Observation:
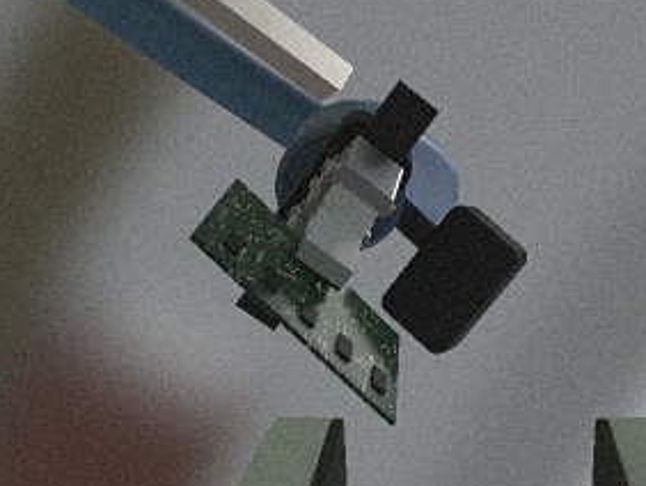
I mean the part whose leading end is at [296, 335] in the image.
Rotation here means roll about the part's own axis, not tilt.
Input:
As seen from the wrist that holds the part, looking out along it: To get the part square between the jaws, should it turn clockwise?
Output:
Yes
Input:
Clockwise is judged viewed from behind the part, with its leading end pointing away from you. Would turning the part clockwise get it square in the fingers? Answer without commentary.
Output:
Yes
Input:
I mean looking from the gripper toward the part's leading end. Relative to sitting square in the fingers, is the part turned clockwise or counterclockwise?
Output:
Counterclockwise
